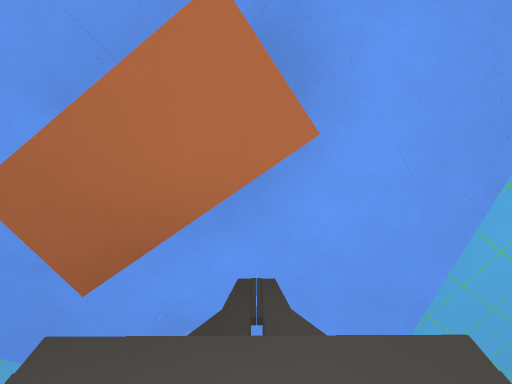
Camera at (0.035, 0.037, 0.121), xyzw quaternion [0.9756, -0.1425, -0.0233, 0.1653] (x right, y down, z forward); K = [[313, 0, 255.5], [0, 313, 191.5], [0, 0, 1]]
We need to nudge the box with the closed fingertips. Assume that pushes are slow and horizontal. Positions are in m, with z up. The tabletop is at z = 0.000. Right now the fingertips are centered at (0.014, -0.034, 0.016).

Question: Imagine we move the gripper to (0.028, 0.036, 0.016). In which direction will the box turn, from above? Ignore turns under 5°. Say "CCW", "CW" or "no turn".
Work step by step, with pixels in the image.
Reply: The push goes from (256, 281) to (235, 91).
In the image, it goes mostly up.
The center of mass is at (168, 143). Projected to the push's height, it's at (176, 138).
The push's line passes right of the center of mass.
Pushing up, right of the center of mass, turns it counterclockwise.
Answer: CCW
